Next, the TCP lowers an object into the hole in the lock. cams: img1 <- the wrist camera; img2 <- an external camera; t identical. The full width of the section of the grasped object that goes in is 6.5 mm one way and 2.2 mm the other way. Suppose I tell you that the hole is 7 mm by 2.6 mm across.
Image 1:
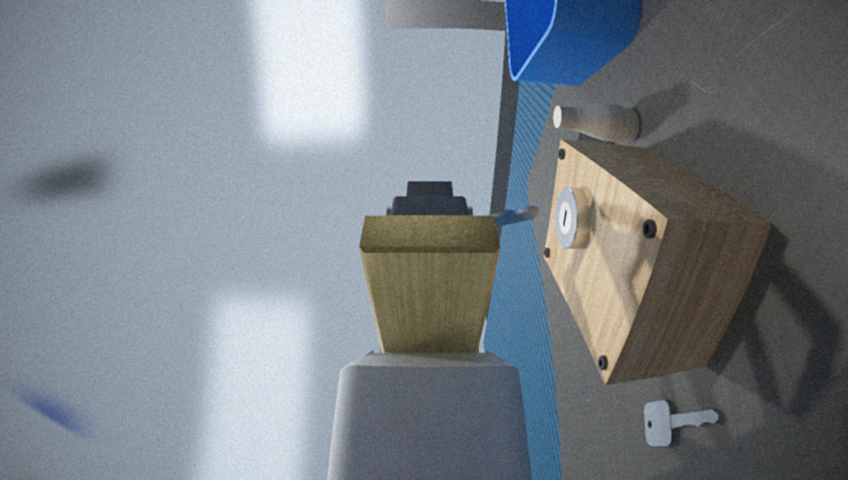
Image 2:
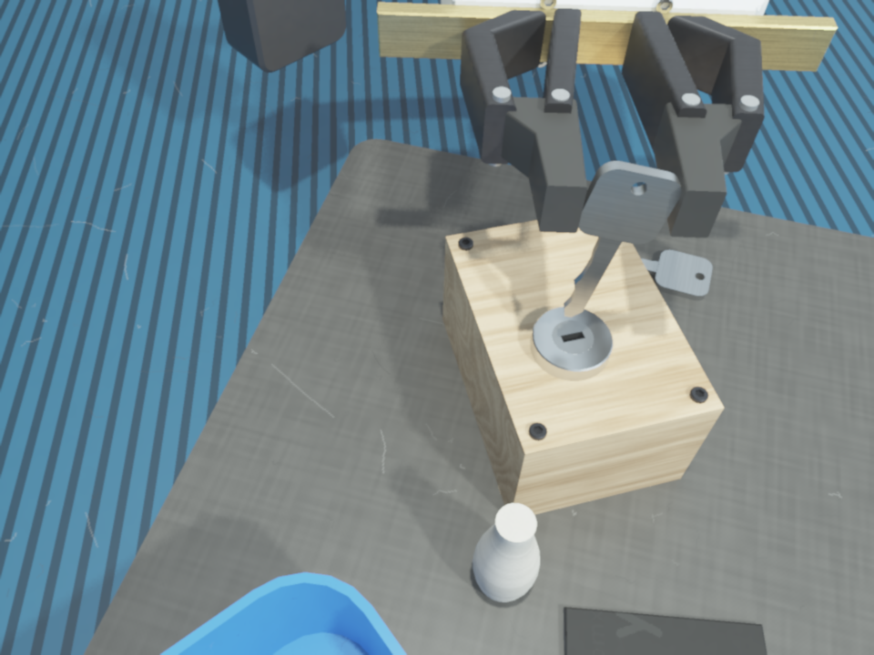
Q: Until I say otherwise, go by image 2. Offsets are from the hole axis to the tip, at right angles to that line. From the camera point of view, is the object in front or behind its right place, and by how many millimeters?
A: In front, 1.4 mm

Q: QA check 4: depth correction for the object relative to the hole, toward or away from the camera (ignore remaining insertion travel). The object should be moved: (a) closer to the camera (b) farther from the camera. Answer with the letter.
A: b

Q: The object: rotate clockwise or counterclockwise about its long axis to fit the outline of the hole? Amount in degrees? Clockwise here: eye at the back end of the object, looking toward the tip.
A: 17 degrees counterclockwise

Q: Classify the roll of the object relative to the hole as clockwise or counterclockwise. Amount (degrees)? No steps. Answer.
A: 17 degrees clockwise

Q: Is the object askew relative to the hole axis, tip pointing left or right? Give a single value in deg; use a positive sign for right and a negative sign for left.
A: -11

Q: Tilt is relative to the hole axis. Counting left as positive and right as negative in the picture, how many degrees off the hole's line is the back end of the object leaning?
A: -11°

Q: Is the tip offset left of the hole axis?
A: yes

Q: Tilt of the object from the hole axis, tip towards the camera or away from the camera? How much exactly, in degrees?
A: 8 degrees towards

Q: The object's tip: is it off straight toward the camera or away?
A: Toward, by 8°.
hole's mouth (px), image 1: [565, 218]
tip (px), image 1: [538, 209]
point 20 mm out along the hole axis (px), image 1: [516, 217]
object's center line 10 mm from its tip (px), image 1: [513, 215]
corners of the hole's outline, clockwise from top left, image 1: [565, 208], [567, 211], [564, 227], [562, 224]
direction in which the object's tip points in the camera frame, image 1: [0.97, -0.21, -0.09]
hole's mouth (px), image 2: [572, 337]
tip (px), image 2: [567, 313]
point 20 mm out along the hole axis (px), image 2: [584, 294]
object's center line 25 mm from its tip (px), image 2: [601, 252]
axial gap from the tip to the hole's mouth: 11.8 mm
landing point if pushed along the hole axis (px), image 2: [561, 338]
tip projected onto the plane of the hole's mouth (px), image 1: [566, 210]
